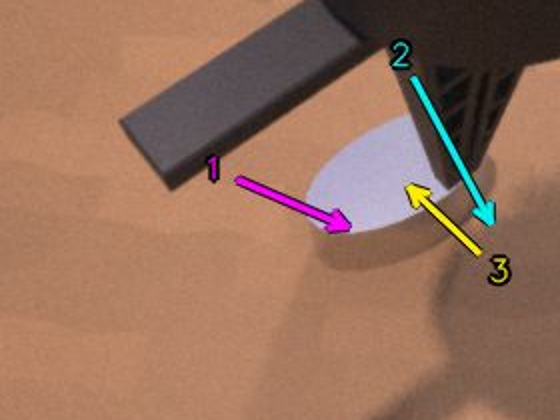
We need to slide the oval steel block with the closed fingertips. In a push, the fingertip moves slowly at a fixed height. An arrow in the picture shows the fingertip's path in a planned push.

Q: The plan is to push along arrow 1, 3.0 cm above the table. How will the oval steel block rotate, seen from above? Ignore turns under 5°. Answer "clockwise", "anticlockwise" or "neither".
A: anticlockwise

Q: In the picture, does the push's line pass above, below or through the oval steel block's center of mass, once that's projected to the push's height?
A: Below it

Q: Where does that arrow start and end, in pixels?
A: From (238, 180) to (346, 226)
